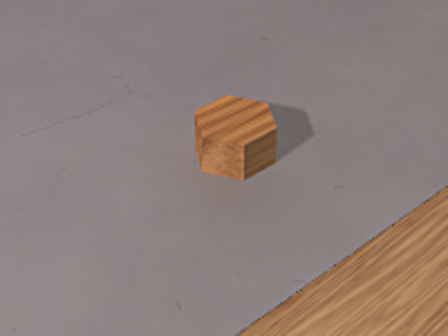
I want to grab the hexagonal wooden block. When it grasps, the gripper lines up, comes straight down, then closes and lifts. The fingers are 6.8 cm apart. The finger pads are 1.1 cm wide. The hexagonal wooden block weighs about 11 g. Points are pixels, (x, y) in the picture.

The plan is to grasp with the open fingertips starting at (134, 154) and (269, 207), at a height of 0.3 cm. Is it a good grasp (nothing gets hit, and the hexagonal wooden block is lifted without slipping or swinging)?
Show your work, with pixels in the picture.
Way in: clear.
Between the pads: nothing. They close 0.3 cm to the side of it.
Answer: No.
